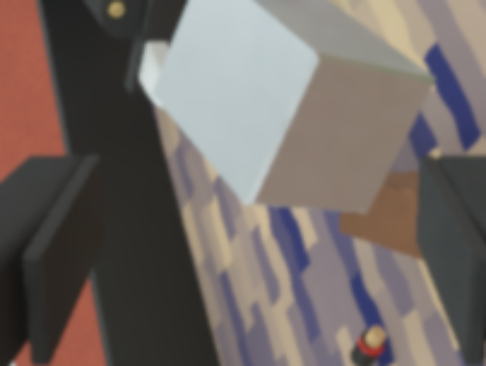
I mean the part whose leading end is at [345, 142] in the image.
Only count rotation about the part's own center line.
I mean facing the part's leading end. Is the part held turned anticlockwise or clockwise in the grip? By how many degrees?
clockwise, 11°
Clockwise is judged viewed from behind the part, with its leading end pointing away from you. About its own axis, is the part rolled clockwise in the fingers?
no
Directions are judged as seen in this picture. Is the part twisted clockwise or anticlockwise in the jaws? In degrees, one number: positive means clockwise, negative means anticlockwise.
11
